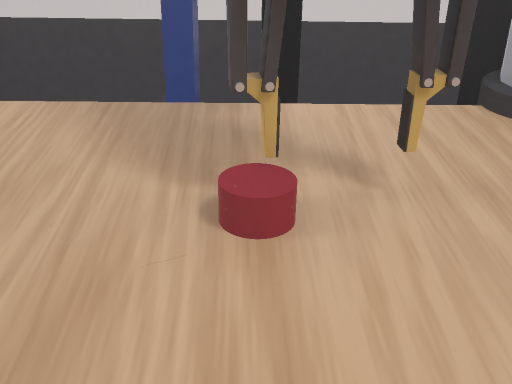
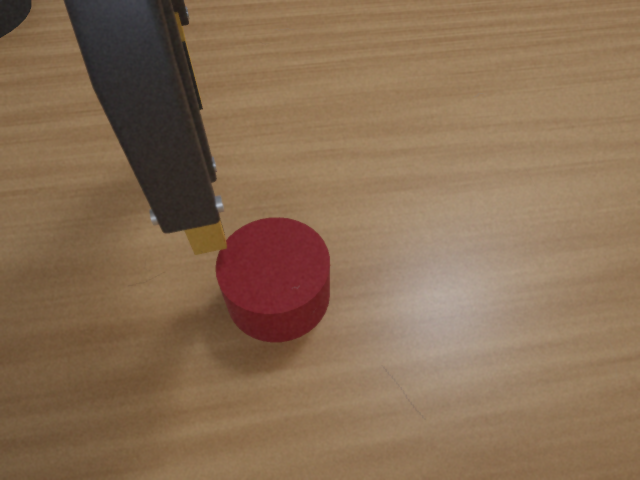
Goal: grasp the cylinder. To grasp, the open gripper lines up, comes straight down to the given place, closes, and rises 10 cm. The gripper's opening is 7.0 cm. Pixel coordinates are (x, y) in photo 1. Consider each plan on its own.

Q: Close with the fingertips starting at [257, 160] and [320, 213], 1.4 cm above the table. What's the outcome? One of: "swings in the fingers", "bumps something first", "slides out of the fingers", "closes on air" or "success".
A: slides out of the fingers

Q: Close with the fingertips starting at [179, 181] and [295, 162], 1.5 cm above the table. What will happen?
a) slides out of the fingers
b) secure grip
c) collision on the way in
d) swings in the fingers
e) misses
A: e

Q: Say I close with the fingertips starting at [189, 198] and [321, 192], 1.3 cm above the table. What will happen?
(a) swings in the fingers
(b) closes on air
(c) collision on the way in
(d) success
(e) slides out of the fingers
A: d
